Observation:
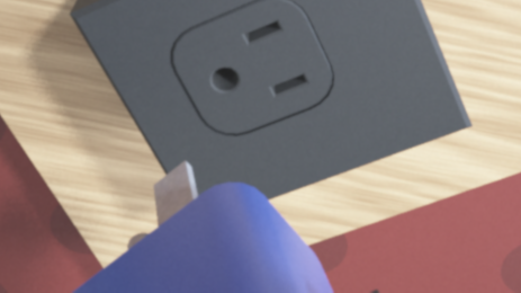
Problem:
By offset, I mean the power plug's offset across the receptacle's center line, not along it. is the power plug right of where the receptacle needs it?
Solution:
no
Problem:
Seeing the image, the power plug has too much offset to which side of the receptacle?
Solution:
The left
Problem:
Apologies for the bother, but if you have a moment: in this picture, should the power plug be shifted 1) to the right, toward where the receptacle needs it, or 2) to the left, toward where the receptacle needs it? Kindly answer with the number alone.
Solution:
1
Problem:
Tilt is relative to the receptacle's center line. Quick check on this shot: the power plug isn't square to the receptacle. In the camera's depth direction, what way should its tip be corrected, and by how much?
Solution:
Toward the camera, 8°
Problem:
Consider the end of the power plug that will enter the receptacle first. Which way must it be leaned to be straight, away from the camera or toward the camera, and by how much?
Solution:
Toward the camera, 8°
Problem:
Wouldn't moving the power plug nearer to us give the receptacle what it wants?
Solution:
Yes
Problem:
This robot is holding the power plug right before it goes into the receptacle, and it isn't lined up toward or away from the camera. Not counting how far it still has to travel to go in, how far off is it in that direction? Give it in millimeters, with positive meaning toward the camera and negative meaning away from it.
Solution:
-9 mm
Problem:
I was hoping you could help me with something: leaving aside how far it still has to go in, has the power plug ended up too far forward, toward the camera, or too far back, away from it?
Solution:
back
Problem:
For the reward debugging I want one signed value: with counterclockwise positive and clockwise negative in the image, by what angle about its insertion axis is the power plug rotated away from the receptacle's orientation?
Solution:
11°
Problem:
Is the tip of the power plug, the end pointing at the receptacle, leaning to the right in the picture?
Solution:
No
